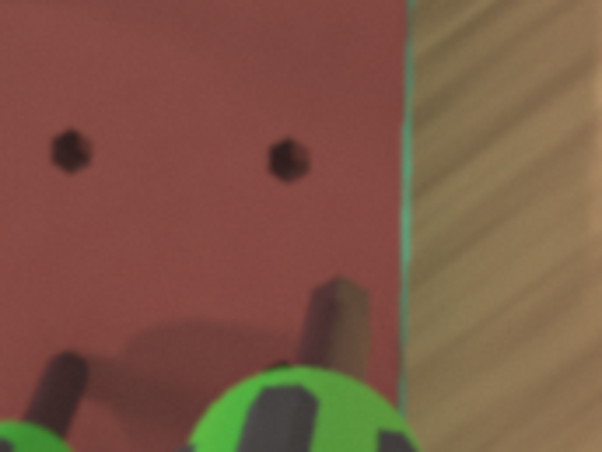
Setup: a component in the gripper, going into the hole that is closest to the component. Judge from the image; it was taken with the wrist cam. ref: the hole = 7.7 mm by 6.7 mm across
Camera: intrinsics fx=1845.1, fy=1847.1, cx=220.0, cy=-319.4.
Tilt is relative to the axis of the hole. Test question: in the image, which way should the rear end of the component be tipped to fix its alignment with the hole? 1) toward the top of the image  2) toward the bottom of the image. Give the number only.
2
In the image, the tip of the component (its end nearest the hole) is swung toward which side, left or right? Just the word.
right
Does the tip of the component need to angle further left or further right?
Further left
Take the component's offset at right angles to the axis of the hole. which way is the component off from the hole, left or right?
right
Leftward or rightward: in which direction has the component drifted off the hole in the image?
Rightward
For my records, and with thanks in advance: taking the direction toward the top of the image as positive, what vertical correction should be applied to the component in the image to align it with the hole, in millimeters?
-7.1 mm
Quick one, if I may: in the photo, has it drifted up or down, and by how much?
Up, 7.1 mm
